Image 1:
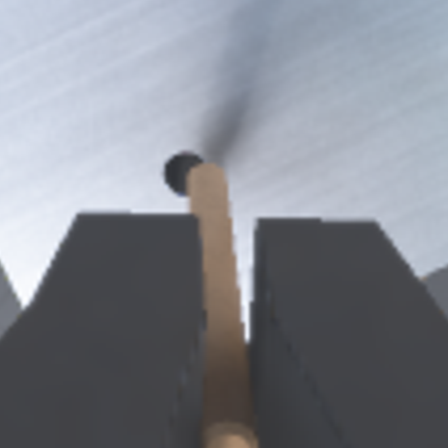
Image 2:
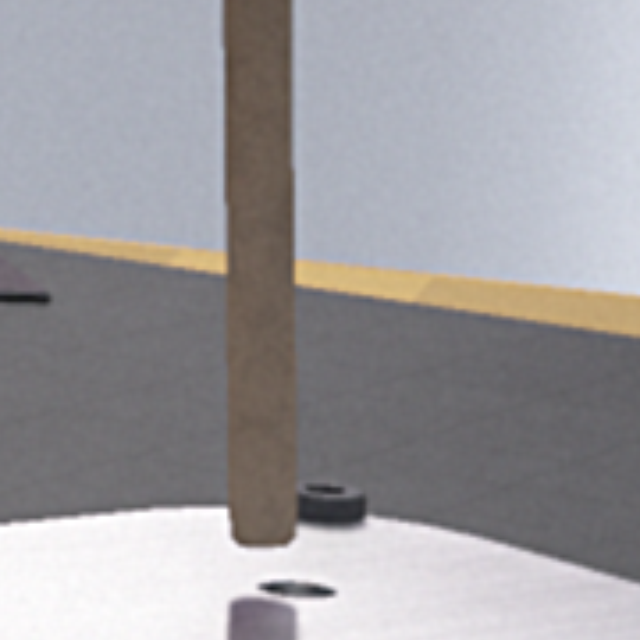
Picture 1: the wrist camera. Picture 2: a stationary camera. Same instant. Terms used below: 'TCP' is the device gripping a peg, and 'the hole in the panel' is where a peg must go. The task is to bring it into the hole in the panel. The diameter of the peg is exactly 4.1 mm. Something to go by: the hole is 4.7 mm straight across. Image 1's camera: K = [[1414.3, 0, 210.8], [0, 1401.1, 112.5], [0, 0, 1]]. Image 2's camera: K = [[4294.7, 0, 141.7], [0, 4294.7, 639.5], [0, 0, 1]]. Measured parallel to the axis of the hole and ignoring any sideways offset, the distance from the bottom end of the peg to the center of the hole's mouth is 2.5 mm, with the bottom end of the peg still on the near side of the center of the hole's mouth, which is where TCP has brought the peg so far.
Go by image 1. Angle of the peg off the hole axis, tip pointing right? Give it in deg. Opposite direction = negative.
-3
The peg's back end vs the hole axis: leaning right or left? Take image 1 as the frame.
right
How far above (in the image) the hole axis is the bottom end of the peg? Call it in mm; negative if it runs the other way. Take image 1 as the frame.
-0.2
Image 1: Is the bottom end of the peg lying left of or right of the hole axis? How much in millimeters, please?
right, 2.3 mm
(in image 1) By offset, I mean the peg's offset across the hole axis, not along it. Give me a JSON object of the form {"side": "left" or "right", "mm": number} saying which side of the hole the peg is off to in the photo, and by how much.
{"side": "right", "mm": 2.3}
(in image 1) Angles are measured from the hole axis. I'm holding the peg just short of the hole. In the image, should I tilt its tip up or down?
Down
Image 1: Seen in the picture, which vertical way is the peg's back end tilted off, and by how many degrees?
Down, 9°
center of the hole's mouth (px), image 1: [185, 174]
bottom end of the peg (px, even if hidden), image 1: [206, 179]
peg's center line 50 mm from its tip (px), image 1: [224, 409]
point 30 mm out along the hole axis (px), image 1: [170, 232]
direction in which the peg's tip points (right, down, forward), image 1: [-0.03, -0.27, 0.96]
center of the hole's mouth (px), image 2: [297, 589]
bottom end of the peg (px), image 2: [263, 546]
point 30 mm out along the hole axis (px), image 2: [341, 83]
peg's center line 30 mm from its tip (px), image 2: [257, 34]
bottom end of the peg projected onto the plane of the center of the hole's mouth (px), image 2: [259, 588]
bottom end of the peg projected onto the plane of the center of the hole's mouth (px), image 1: [207, 176]
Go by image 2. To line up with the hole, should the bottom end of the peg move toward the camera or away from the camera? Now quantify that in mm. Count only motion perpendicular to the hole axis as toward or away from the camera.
away, 0.5 mm
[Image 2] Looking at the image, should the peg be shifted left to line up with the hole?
No
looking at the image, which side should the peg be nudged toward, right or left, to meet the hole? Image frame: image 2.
right
